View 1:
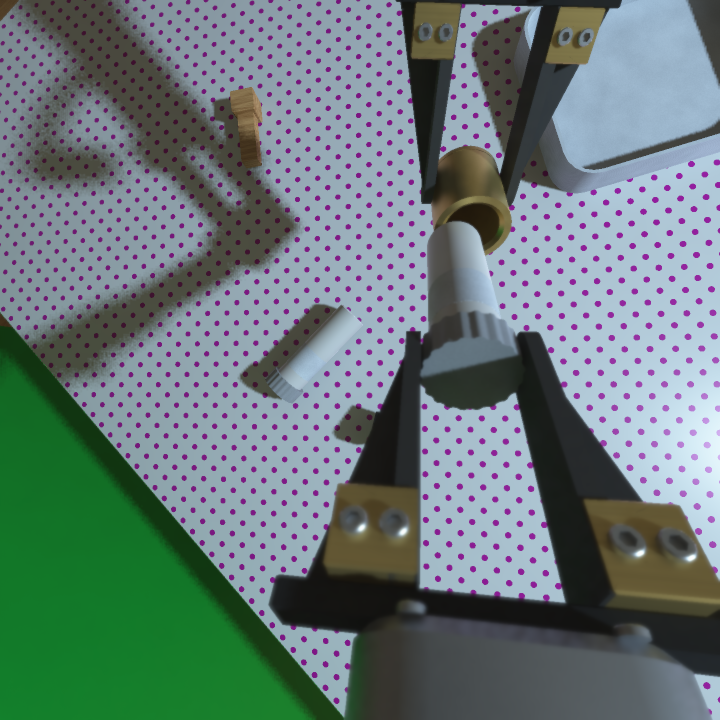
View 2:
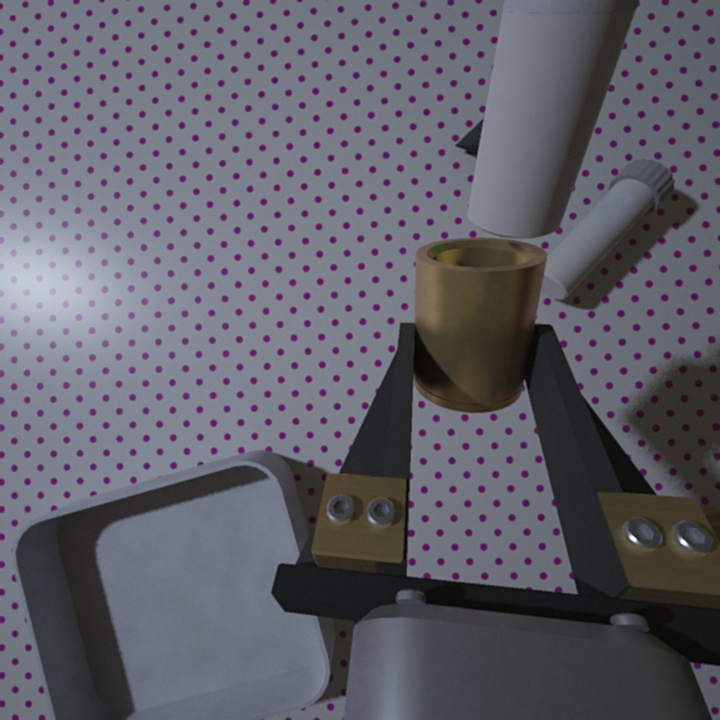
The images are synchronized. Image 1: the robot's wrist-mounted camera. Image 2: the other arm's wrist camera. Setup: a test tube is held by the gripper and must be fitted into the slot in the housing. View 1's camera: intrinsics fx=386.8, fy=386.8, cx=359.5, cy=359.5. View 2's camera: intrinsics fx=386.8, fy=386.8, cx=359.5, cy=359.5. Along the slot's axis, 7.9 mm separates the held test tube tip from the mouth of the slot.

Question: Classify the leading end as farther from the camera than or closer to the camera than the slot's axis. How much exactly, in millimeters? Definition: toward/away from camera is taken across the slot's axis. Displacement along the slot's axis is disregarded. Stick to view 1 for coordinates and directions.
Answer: farther, 0.4 mm
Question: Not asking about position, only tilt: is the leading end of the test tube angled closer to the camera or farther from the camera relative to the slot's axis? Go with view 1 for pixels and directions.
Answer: farther
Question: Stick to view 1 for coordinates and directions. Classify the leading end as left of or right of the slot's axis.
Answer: left
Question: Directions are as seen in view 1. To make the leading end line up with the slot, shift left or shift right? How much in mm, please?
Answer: right, 9.5 mm
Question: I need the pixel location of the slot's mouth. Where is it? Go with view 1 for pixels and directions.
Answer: (471, 230)
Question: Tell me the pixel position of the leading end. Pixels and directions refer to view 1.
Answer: (453, 246)
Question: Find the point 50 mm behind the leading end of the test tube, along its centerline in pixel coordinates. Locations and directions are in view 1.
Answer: (461, 304)
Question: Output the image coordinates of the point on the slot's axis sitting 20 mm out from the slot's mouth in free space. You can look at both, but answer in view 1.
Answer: (476, 258)
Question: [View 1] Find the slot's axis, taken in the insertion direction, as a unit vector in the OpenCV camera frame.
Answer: [0.05, -0.82, 0.57]
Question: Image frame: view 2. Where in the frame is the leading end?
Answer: (512, 220)
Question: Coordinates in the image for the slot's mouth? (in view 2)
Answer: (478, 252)
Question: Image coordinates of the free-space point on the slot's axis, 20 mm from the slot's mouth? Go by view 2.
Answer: (486, 176)
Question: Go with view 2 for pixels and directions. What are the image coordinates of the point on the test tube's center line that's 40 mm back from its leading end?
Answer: (559, 38)
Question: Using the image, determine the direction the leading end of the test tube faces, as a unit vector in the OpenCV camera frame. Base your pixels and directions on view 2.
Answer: [0.02, 0.73, 0.69]
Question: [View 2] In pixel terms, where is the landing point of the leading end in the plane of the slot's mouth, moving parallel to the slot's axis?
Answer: (508, 248)
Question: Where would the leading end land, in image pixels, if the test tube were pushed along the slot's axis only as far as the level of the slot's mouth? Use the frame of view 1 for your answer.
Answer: (452, 235)
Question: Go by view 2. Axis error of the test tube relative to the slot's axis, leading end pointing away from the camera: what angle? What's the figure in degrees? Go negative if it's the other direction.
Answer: 12
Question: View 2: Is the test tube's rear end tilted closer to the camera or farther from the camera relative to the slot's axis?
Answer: closer
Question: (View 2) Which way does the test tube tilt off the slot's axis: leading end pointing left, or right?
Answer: left
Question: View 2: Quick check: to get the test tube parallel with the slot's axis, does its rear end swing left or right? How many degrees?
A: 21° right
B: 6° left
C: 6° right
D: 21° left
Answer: B
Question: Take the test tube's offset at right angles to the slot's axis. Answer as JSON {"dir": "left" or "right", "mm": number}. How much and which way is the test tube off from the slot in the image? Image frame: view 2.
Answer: {"dir": "right", "mm": 8.1}
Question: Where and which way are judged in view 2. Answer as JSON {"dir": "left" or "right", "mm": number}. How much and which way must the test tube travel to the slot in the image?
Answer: {"dir": "left", "mm": 8.1}
